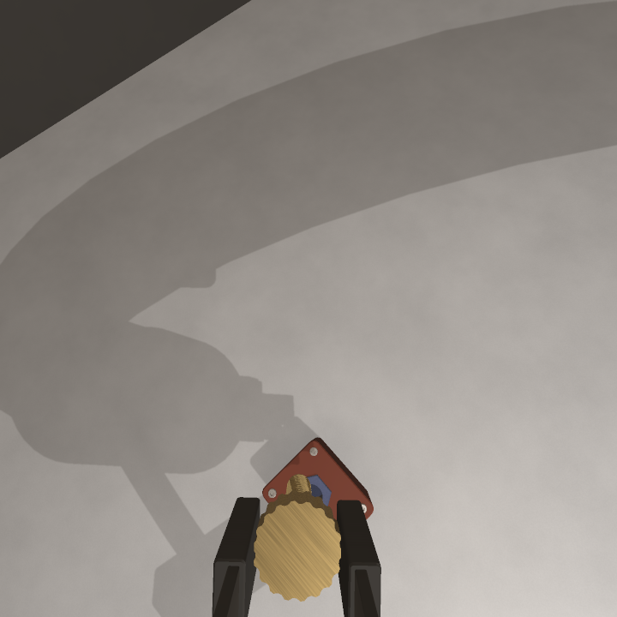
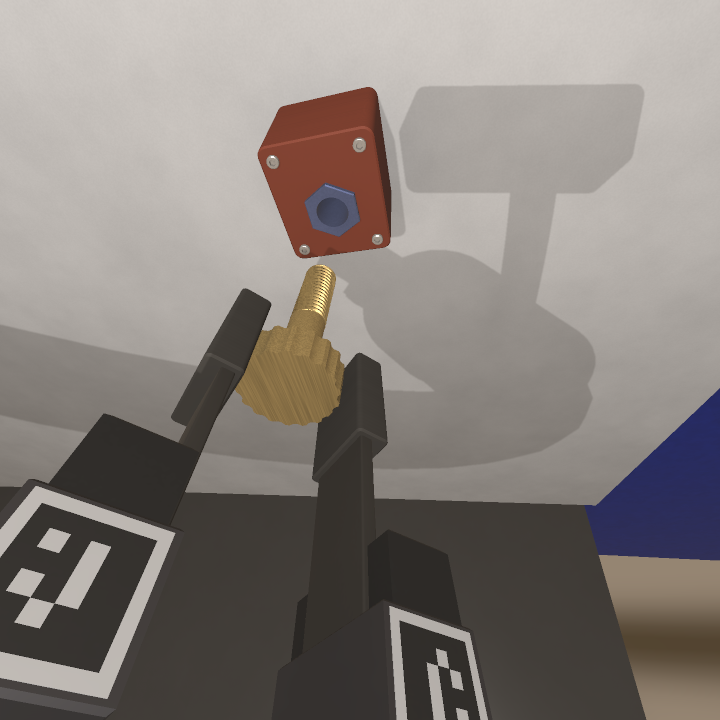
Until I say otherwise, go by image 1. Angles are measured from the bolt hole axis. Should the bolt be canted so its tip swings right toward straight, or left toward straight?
Right
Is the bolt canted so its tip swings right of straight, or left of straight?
Left
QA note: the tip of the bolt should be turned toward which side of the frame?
Right
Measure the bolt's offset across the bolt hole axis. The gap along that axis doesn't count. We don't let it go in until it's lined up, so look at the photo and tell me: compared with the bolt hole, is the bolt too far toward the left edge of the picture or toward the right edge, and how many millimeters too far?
Toward the left edge, 3.7 mm
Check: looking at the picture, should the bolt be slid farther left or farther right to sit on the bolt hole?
Farther right
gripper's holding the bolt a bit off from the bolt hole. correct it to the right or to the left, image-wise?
to the right
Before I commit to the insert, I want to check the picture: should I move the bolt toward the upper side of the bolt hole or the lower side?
Move it toward the lower side in the picture.
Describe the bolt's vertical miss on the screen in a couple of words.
Too far up
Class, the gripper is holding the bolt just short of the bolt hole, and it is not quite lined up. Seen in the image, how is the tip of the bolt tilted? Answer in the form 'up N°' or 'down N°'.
up 8°
